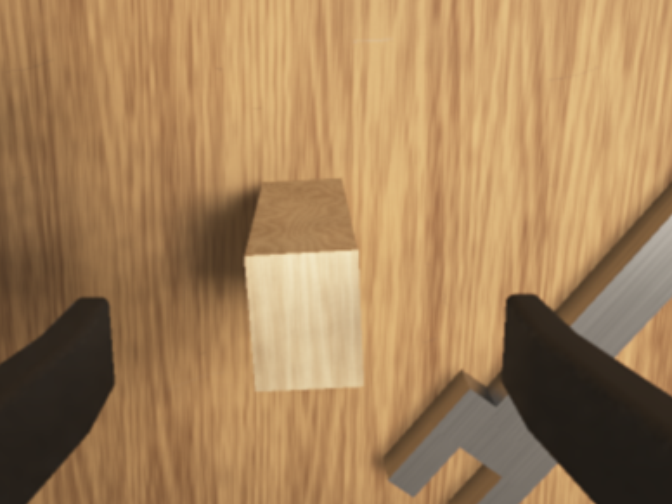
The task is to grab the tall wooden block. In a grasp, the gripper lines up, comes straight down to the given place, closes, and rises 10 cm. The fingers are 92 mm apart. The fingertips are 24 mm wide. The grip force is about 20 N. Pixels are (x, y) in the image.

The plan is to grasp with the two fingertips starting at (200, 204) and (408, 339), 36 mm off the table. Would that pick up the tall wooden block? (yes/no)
yes
